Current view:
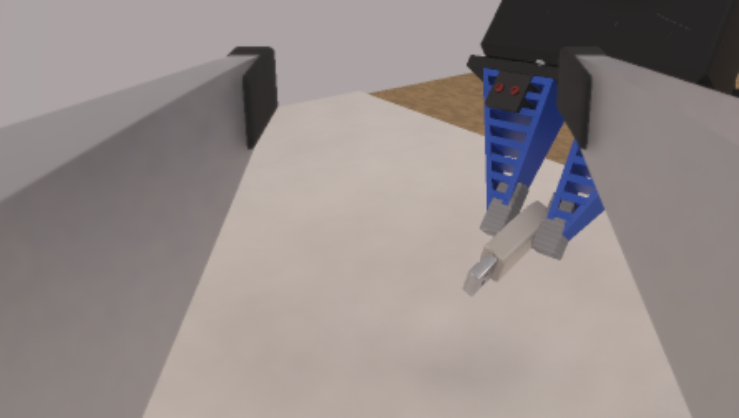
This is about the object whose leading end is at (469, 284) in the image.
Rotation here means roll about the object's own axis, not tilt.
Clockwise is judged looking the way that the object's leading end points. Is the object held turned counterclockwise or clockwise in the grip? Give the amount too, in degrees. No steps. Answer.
Counterclockwise, 28°

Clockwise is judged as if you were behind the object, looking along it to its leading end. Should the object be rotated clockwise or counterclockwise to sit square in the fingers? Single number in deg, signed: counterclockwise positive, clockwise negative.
-28

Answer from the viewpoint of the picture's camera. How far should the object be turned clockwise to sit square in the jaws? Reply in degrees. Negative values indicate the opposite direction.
-28

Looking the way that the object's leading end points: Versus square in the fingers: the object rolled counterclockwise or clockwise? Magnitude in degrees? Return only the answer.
Counterclockwise, 28°
